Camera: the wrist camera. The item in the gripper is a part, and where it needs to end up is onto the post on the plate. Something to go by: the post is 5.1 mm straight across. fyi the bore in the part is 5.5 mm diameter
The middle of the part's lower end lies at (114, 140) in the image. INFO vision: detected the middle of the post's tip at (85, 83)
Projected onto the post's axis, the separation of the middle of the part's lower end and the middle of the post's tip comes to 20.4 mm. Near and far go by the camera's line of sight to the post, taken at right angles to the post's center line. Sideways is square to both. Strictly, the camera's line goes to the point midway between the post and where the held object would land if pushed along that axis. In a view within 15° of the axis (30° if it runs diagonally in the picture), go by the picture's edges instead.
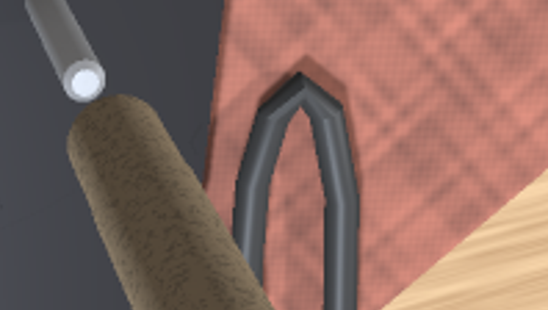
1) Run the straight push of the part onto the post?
Yes. It's lined up and straight, so push it straight on.
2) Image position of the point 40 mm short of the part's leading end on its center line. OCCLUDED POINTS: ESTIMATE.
(190, 288)
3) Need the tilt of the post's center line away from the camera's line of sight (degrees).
20°
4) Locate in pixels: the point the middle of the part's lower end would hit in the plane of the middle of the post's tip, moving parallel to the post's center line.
(85, 83)
